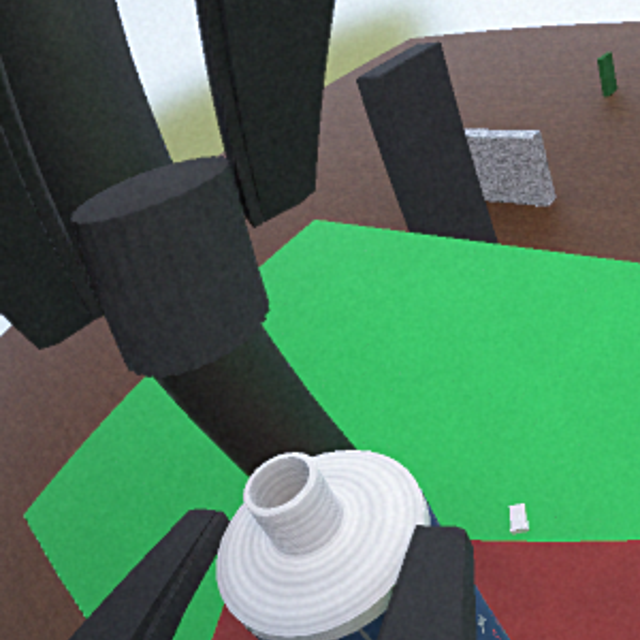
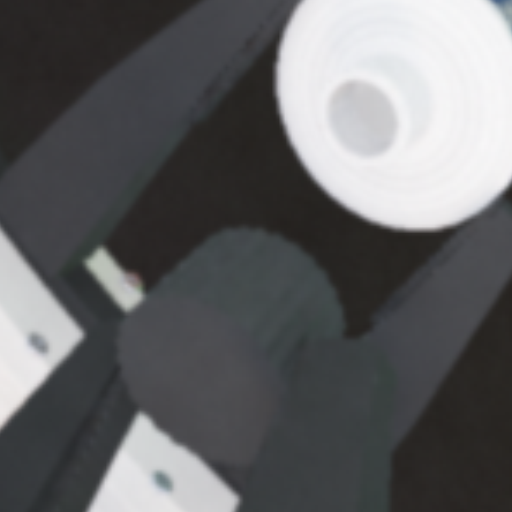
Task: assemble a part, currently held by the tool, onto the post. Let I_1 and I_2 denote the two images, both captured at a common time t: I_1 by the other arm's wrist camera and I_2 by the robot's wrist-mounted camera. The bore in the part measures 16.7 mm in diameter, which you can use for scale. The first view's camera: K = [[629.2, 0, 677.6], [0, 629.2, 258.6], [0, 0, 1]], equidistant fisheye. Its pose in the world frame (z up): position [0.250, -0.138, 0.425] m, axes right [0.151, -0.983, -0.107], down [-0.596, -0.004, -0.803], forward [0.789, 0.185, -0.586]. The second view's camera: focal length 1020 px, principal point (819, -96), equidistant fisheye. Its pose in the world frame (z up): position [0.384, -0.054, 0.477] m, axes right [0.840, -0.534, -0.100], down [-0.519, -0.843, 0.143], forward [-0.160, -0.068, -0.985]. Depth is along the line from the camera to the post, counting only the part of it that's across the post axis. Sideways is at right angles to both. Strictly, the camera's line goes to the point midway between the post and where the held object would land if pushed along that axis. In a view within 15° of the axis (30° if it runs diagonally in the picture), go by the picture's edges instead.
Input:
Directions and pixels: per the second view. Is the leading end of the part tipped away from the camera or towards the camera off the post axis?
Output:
Away
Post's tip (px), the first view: (278, 481)
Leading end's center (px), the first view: (195, 328)
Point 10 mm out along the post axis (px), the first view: (252, 439)
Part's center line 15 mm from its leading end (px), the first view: (158, 218)
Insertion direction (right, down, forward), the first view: [0.11, 0.88, 0.47]
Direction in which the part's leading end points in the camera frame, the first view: [0.02, 0.90, 0.44]
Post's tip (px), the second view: (361, 119)
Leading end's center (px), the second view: (264, 307)
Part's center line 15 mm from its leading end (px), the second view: (214, 365)
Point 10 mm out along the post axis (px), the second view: (333, 136)
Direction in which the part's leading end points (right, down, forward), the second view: [-0.09, -0.09, 0.99]
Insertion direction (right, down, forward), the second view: [0.00, -0.05, 1.00]
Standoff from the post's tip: 37.1 mm
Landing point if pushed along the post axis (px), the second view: (378, 211)
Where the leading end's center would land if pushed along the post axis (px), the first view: (311, 525)

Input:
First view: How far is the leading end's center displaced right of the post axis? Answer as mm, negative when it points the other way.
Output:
0.5
